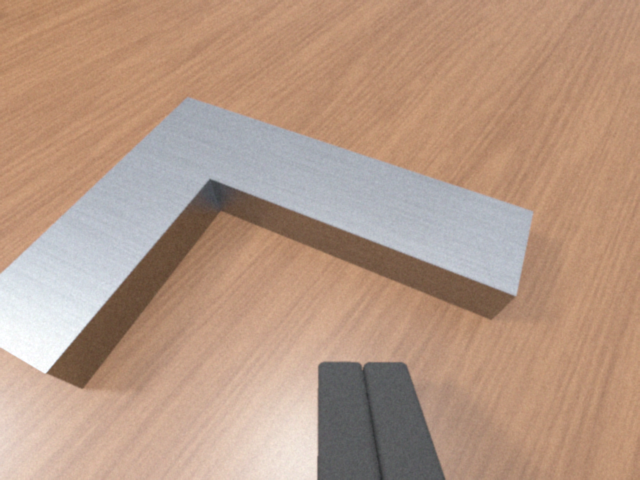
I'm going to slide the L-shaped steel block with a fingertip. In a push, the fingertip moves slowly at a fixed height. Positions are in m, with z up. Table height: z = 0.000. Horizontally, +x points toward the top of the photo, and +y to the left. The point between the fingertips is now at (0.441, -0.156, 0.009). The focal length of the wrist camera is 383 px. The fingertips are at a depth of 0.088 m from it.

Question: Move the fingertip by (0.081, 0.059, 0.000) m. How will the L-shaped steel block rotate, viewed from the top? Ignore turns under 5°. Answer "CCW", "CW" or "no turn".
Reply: CW
